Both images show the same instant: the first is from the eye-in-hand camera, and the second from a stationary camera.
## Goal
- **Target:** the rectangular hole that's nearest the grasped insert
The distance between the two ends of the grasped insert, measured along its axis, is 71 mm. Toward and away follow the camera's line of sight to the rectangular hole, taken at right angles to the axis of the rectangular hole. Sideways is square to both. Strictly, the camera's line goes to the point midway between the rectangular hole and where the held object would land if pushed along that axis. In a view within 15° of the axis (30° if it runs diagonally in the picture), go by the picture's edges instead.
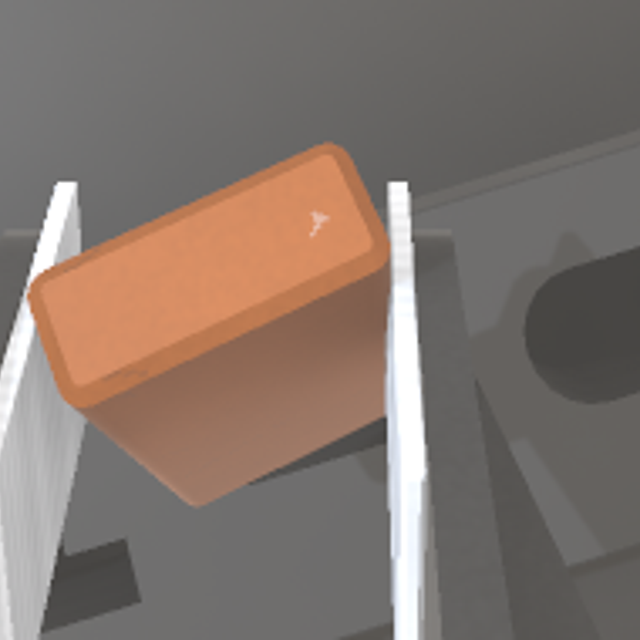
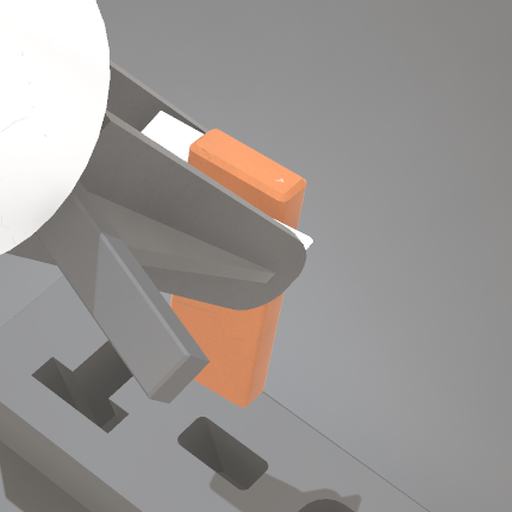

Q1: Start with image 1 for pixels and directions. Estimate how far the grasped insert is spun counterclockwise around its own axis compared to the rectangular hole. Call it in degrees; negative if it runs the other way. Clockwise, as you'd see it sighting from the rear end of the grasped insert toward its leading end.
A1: 9
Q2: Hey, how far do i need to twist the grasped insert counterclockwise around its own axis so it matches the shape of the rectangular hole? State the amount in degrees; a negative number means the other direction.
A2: -9
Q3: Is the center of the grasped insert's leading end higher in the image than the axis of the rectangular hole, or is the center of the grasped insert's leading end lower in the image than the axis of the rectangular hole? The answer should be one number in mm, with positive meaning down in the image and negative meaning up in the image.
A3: -4.7
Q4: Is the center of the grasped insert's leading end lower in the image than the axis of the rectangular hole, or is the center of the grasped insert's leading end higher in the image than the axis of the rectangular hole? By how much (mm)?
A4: Higher, 4.7 mm
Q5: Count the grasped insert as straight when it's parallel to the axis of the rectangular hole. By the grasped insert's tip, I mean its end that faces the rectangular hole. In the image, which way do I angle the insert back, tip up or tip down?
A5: Tip up
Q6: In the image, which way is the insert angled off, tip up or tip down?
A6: Tip down
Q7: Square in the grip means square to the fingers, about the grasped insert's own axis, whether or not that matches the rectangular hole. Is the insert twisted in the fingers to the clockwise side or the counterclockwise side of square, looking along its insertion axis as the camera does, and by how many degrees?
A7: the counterclockwise side, 25 degrees
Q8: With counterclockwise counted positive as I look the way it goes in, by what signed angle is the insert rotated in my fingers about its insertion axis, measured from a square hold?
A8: 25°
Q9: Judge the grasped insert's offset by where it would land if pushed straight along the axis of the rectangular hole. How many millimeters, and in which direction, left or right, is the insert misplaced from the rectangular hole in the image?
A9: 4.2 mm, left
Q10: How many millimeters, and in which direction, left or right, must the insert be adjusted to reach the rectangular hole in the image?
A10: 4.2 mm, right
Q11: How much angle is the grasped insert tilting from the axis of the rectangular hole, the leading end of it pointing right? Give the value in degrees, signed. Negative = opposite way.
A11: 1
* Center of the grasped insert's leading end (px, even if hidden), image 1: (277, 417)
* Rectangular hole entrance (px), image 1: (322, 416)
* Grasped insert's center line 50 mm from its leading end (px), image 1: (234, 325)
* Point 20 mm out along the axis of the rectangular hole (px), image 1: (317, 446)
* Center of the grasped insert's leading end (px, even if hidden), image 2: (213, 376)
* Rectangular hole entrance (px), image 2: (222, 452)
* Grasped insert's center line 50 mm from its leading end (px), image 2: (237, 231)
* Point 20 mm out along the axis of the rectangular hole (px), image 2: (211, 415)
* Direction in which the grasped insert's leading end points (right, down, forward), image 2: [-0.29, 0.64, 0.72]
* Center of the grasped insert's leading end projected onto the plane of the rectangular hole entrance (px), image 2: (230, 433)
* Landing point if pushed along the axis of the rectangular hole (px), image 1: (290, 378)
